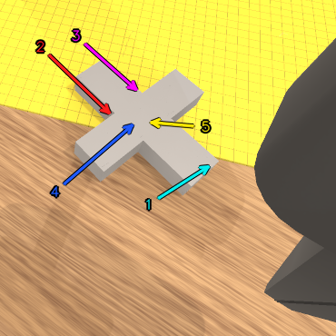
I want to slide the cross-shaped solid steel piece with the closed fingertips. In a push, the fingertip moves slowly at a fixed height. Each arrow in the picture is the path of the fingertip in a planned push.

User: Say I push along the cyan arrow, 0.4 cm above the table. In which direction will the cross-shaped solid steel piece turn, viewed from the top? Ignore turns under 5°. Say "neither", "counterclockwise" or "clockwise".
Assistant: counterclockwise
